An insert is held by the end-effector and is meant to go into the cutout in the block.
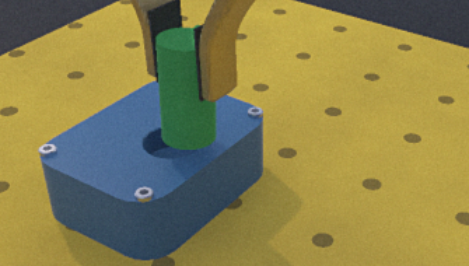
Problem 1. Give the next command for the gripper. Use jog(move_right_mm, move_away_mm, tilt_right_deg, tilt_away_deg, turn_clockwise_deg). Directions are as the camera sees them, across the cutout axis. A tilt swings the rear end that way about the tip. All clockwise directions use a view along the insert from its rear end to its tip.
jog(-5.9, 6.8, -2, -2, 11)
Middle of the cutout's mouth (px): [172, 141]
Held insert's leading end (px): [189, 135]
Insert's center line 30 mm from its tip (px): [186, 56]
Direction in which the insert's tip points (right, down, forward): [-0.07, 0.84, 0.54]
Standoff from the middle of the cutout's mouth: 6.3 mm
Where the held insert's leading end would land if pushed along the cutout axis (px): [190, 150]
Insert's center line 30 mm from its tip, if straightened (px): [183, 58]
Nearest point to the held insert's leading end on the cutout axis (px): [171, 126]
